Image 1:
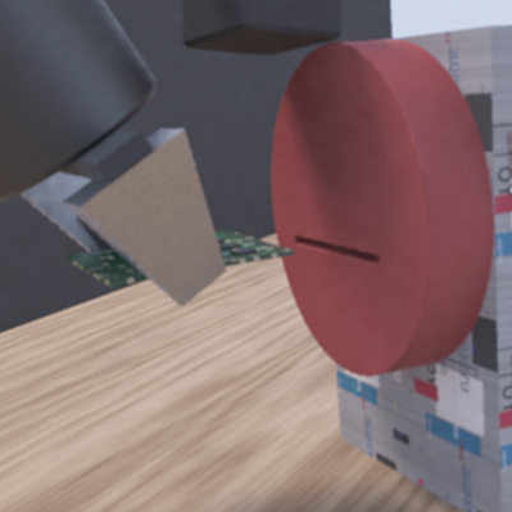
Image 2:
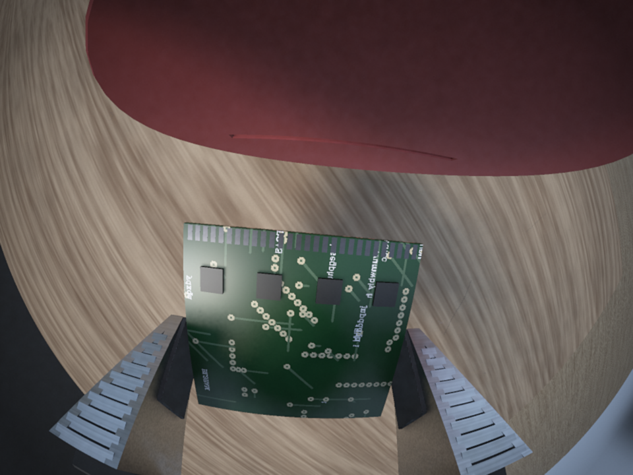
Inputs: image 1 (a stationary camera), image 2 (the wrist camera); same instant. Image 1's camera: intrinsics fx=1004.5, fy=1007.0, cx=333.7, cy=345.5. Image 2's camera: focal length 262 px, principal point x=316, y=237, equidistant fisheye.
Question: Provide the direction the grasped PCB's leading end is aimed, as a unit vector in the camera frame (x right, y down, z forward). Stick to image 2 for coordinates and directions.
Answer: [0.10, -0.98, -0.14]

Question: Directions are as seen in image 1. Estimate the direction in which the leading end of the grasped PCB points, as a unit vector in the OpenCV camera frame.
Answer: [0.89, -0.19, 0.40]

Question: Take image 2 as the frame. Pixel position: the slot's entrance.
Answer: x=350, y=143

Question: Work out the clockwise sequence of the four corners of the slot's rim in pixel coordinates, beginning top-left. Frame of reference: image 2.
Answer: x=230, y=135, x=456, y=158, x=450, y=160, x=233, y=137

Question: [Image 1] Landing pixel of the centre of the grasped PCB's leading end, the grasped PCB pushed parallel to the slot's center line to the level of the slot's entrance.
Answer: x=319, y=233

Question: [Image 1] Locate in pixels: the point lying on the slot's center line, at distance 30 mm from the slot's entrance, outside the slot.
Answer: x=250, y=261

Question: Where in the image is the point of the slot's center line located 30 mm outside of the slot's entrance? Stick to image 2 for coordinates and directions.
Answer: x=341, y=263

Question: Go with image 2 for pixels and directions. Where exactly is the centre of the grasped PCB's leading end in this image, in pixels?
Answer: x=304, y=232

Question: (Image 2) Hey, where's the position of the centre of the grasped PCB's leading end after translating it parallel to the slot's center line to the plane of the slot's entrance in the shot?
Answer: x=311, y=134

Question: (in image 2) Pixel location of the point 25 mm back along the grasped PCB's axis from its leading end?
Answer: x=295, y=331

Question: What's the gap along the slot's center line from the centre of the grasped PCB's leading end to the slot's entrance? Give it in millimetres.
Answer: 22.5 mm

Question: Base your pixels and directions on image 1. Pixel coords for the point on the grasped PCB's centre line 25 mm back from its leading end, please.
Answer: x=185, y=253

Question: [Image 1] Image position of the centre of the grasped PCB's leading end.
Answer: x=258, y=241

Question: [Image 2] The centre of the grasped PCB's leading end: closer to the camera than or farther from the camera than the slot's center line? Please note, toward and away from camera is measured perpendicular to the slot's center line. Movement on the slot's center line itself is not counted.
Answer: Closer

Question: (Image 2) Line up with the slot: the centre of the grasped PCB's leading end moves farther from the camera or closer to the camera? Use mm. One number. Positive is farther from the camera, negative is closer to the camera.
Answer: +5.1

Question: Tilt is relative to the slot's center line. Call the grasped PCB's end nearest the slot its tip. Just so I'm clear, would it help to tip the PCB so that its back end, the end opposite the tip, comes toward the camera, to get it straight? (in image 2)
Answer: Yes

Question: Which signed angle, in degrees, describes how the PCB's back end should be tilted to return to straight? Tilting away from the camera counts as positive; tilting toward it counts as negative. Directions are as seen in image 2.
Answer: -1.5°

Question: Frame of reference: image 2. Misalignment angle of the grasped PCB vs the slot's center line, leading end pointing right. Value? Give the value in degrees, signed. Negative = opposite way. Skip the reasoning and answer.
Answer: +1.7

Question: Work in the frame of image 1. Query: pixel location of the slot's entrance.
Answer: x=333, y=248

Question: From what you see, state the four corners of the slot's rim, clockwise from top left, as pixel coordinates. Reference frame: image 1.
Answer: x=295, y=235, x=378, y=255, x=378, y=264, x=295, y=243

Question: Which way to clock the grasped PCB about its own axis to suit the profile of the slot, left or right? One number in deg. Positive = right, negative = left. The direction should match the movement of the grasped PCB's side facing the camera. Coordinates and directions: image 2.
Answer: 0.0

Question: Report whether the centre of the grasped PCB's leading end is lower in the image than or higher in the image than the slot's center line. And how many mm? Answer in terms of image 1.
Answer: 5.8 mm higher

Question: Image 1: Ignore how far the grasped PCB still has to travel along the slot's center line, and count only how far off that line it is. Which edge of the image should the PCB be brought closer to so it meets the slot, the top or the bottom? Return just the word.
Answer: bottom
